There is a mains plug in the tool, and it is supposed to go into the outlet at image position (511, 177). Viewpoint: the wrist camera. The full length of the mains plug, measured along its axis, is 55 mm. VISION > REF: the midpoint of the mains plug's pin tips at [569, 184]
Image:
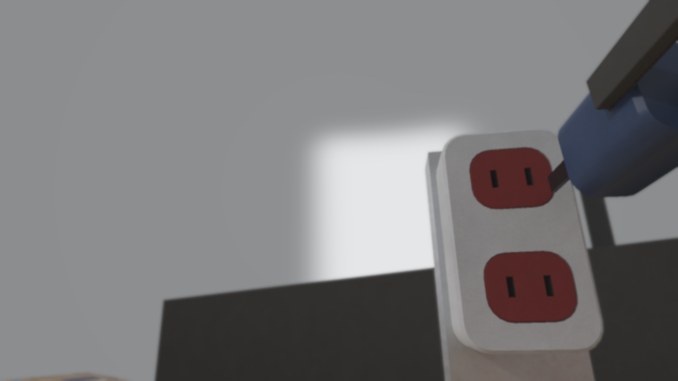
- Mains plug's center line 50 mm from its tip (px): [666, 96]
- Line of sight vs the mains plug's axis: 36°
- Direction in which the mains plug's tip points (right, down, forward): [0.05, 0.42, 0.91]
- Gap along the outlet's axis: 7.0 mm
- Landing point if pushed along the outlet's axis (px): [561, 190]
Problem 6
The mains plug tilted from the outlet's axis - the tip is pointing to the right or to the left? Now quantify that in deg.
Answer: Left, 5°
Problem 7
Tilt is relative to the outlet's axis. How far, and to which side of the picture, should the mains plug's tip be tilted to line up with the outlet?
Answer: 5° to the right
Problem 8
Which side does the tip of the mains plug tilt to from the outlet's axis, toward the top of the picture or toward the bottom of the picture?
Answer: Down
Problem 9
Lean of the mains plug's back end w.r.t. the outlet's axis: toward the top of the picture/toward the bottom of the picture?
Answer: Up
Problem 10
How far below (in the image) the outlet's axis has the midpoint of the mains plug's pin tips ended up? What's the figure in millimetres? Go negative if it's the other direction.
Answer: 5.9
